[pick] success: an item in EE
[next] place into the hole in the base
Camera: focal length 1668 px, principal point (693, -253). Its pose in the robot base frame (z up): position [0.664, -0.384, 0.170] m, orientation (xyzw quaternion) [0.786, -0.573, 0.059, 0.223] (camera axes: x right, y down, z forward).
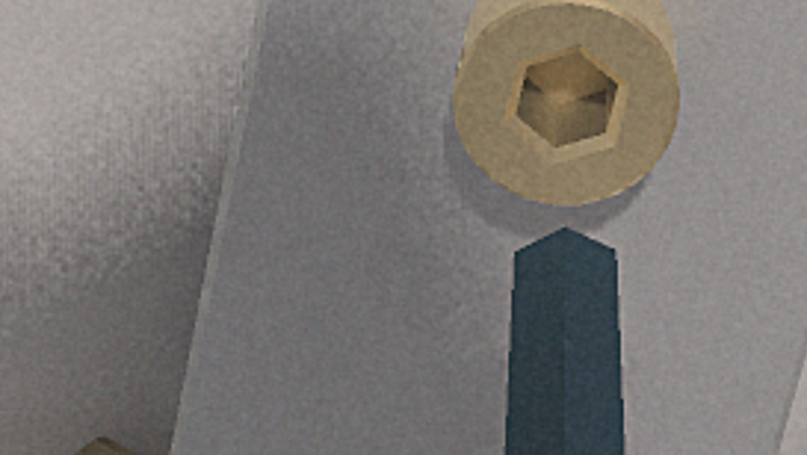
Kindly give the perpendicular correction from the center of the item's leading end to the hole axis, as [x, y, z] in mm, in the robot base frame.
[-0.5, 0.4, -0.1]
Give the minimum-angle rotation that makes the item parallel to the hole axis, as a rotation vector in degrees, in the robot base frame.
[-4, 7, -2]
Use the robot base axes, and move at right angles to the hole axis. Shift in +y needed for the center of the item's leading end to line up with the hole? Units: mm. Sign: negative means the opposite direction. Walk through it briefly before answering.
Move right ≈ -0.5 mm, along [0.27, -0.91, 0.31]
Move away from the camera ≈ 0.4 mm, along [-0.96, -0.27, 0.05]
y: -0.5 × -0.91 + 0.4 × -0.27 = 0.3 mm
Answer: 0.3
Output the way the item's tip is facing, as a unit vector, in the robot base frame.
[0.16, -0.24, -0.96]
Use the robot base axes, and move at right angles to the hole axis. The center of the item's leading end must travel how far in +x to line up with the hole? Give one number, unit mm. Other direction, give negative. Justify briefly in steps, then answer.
Move right ≈ -0.5 mm, along [0.27, -0.91, 0.31]
Move away from the camera ≈ 0.4 mm, along [-0.96, -0.27, 0.05]
x: -0.5 × 0.27 + 0.4 × -0.96 = -0.5 mm
Answer: -0.5
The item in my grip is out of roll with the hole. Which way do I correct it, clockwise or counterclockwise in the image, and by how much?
Clockwise, by 12°.
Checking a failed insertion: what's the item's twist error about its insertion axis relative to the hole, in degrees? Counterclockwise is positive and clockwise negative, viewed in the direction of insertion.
12°
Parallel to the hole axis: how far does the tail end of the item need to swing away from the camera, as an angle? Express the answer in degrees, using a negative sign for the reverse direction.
-8
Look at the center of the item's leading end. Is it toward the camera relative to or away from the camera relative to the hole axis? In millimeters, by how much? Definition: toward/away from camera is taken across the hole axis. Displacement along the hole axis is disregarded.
toward, 0.4 mm
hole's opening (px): (566, 104)
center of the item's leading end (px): (565, 270)
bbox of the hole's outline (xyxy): [516, 57, 616, 151]
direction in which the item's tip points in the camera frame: [-0.07, -0.36, 0.93]
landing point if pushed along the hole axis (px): (574, 100)
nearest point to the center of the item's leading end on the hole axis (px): (556, 276)
